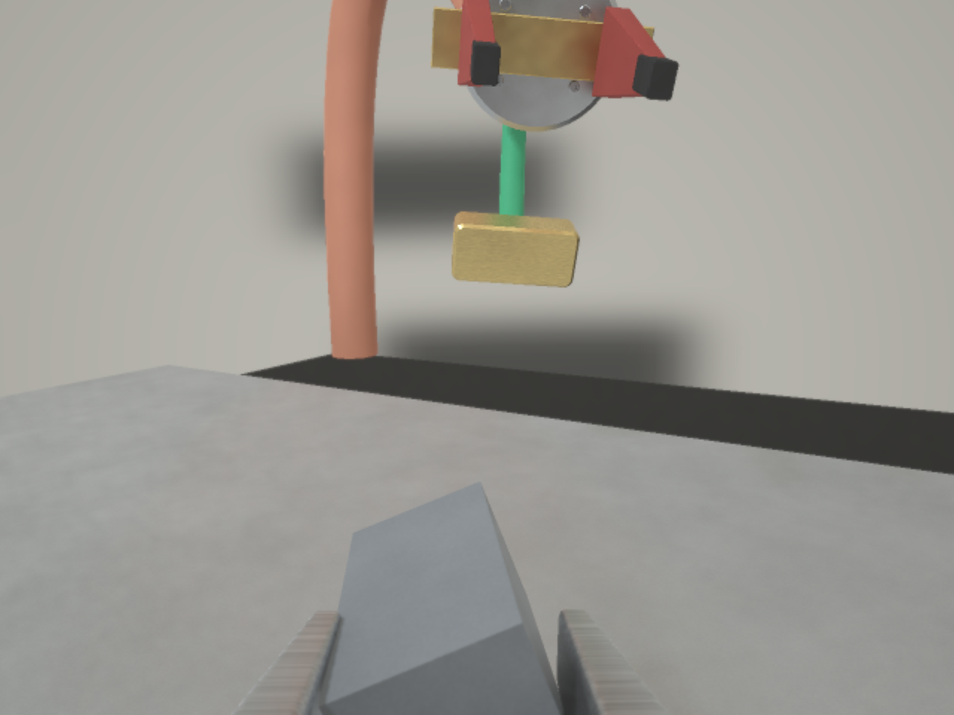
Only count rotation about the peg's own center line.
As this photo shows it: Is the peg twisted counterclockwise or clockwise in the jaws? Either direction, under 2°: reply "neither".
Counterclockwise

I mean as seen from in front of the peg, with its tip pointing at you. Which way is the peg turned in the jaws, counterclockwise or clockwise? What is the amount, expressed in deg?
22° clockwise

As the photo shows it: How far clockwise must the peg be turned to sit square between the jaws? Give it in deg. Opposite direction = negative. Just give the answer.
22
